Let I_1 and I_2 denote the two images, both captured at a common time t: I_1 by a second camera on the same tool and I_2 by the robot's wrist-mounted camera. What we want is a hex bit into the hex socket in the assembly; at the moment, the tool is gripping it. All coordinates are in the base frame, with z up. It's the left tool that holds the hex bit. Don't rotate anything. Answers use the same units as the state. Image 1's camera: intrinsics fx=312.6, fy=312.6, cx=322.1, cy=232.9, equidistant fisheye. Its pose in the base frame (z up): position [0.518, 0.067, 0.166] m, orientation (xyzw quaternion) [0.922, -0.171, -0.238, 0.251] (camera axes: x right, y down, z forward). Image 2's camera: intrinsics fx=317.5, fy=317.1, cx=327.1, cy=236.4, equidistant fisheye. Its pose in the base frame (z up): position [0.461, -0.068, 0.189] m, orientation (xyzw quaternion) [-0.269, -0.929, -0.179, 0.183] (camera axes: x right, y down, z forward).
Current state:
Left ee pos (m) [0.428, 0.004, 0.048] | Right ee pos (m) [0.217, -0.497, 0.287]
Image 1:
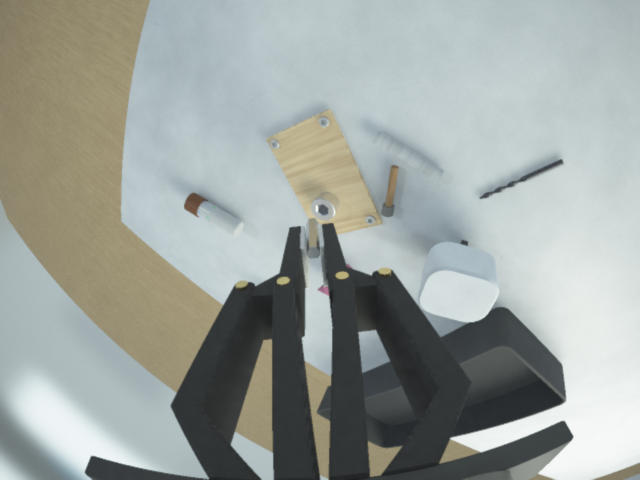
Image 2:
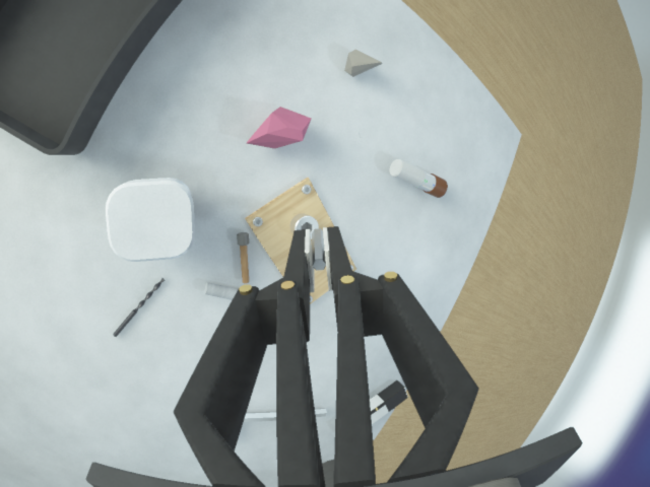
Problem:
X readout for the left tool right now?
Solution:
0.428 m
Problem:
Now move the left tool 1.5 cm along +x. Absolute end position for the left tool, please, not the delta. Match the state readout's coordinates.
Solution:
[0.443, 0.004, 0.048]
